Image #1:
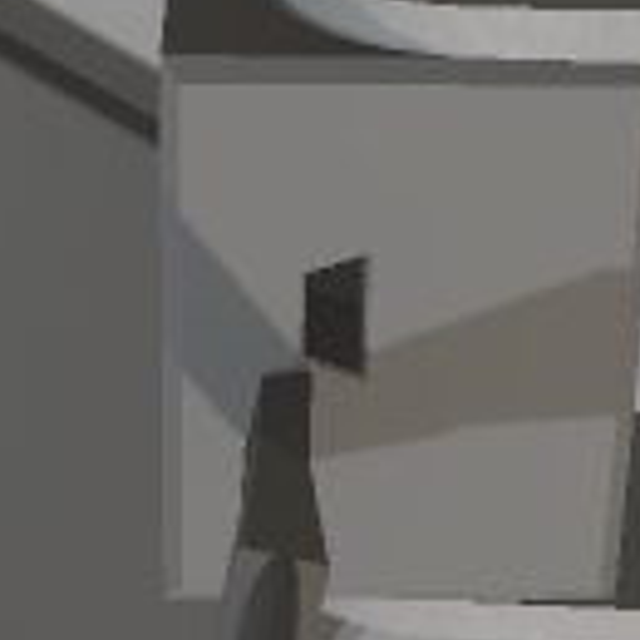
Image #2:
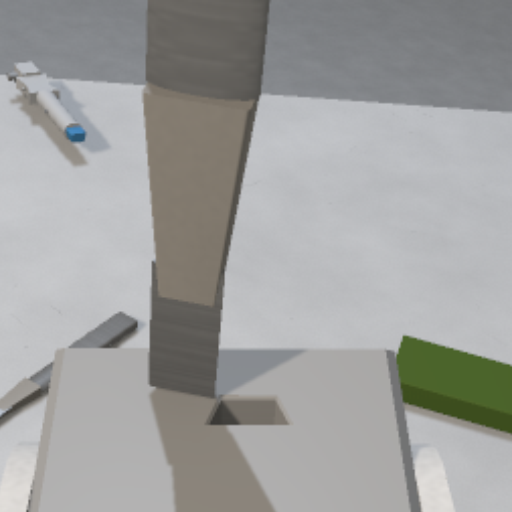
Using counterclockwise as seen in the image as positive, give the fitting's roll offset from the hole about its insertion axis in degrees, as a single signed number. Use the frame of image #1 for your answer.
-12

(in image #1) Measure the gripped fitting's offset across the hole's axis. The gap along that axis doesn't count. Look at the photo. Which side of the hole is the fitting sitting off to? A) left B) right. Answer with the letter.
A

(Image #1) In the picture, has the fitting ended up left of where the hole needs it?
Yes

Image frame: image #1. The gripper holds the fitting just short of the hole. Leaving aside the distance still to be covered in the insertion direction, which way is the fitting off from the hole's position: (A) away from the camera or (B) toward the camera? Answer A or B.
A

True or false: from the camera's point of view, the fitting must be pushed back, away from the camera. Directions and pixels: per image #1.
False

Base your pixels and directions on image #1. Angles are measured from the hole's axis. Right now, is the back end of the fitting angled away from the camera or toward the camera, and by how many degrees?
Toward the camera, 4 degrees
